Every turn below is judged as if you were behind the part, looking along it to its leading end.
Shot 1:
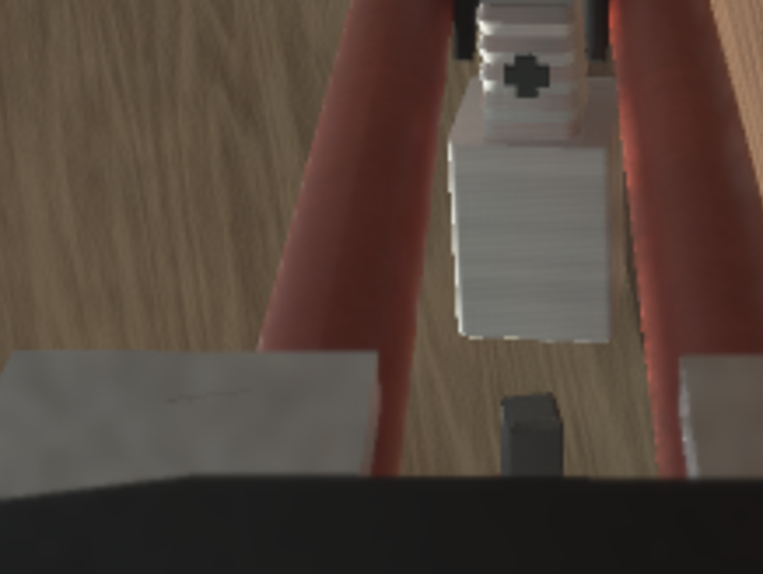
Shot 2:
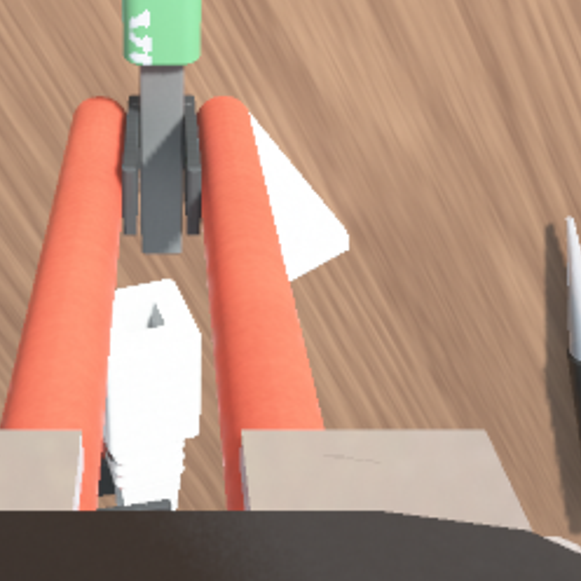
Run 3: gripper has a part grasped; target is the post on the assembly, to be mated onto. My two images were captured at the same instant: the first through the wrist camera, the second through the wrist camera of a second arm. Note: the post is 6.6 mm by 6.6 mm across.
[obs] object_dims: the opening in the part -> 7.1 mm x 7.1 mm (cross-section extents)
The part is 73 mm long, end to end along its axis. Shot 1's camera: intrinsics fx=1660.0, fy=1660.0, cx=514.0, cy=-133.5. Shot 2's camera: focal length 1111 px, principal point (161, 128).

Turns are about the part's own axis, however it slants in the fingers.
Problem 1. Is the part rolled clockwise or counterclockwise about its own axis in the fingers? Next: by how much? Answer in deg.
7.5 degrees clockwise

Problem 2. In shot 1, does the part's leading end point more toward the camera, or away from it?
Away

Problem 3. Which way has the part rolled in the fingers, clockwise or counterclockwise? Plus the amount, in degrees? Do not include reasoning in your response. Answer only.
7.5 degrees clockwise
